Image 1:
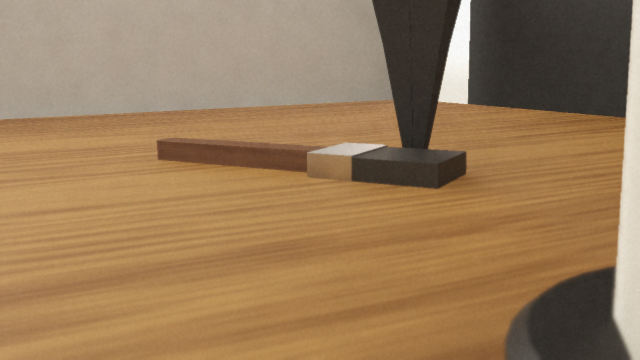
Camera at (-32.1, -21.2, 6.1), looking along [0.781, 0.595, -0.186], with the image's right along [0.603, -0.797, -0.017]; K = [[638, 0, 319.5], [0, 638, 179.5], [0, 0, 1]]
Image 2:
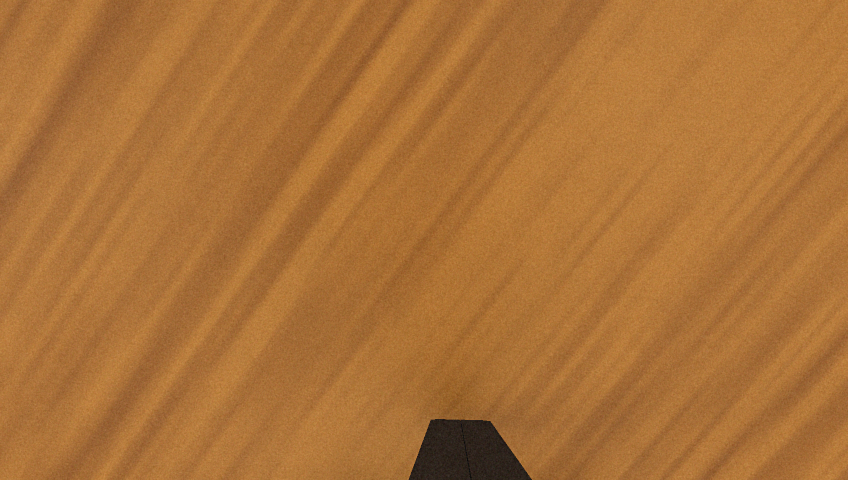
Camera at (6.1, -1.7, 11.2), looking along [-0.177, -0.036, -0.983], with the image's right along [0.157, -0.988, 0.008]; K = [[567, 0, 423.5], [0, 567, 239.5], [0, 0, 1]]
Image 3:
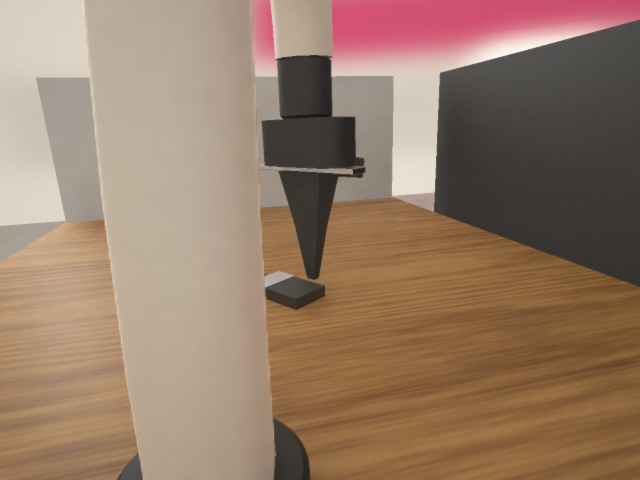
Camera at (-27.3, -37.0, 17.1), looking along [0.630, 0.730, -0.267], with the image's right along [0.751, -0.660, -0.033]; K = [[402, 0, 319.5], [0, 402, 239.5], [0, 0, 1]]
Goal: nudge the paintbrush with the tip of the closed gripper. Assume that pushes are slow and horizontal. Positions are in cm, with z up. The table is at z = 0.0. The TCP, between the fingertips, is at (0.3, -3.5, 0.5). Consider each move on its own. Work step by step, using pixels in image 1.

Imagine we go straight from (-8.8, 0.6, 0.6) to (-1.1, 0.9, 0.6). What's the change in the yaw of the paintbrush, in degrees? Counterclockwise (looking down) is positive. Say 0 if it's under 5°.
Center of mass: (318, 159)
Path: (256, 169) to (339, 150)
Looking along the push, its line passes 0.8 cm left of the center of mass.
Pushing on the left turns it clockwise.
Answer: -21

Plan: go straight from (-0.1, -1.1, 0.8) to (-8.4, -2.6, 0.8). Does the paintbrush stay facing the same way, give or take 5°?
Center of mass: (318, 159)
Path: (376, 147) to (310, 169)
Looking along the push, its line passes 1.8 cm left of the center of mass.
Pushing on the left turns it clockwise.
Answer: No

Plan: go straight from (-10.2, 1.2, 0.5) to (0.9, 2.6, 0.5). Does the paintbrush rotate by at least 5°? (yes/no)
Center of mass: (318, 159)
Path: (227, 175) to (336, 146)
Looking along the push, its line passes 1.9 cm left of the center of mass.
Pushing on the left turns it clockwise.
Answer: yes
